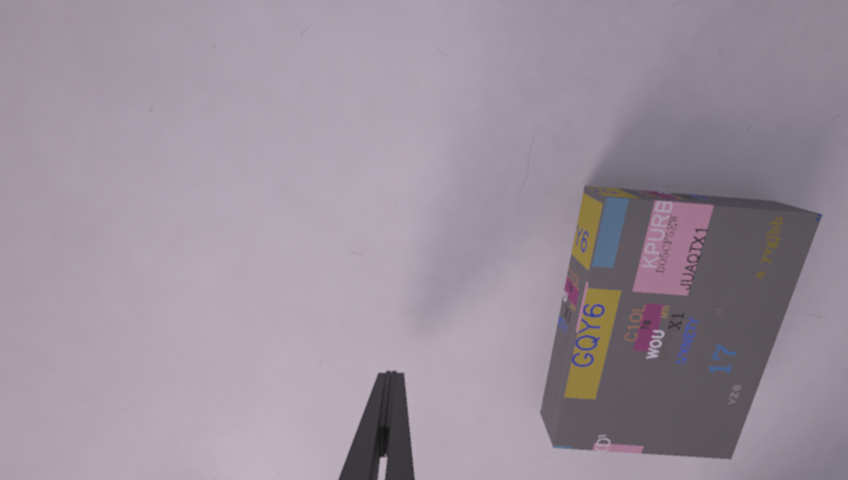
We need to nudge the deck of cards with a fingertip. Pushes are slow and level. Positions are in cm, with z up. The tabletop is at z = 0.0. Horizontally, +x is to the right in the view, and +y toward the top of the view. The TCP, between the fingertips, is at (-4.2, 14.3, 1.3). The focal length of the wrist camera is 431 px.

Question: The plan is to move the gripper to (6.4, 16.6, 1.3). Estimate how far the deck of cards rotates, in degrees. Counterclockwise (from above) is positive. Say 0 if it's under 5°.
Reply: 0

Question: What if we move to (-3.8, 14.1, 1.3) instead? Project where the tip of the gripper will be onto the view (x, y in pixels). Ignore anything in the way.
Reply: (404, 387)

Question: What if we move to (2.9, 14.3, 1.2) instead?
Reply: (591, 382)

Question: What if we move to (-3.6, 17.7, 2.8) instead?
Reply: (405, 317)

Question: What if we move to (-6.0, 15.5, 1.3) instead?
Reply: (338, 353)

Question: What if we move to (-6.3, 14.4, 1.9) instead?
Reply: (329, 390)

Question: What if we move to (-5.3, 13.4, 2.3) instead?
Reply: (358, 425)
